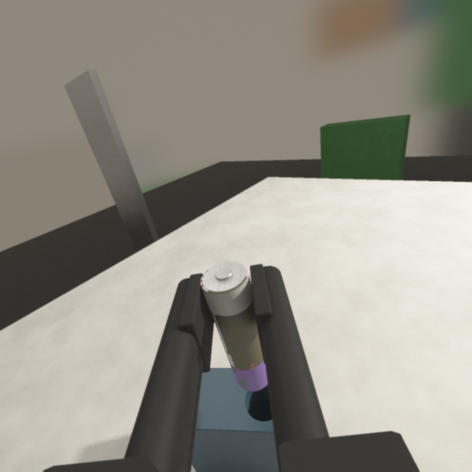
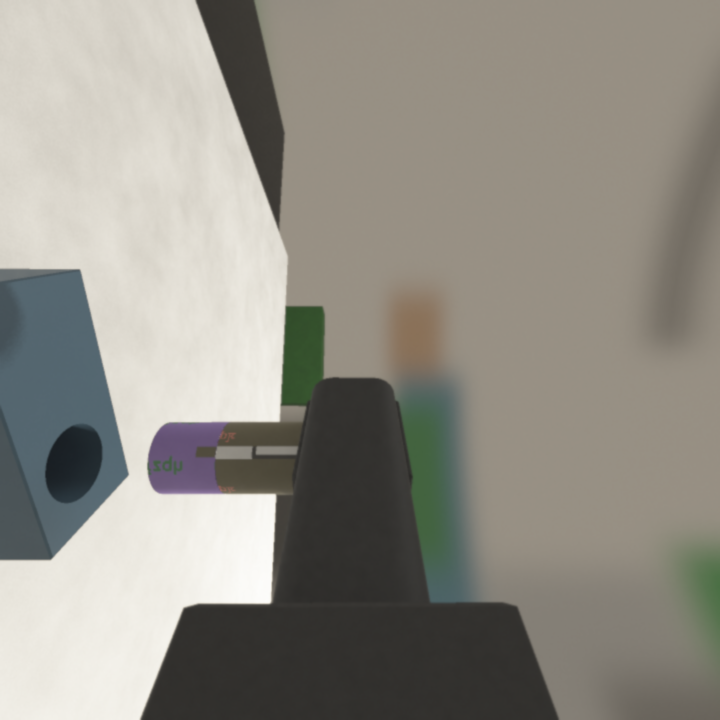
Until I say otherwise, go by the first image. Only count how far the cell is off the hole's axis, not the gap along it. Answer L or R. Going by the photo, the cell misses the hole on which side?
L

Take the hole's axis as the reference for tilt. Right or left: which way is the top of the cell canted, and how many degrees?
Left, 2 degrees

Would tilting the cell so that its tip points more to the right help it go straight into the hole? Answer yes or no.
no
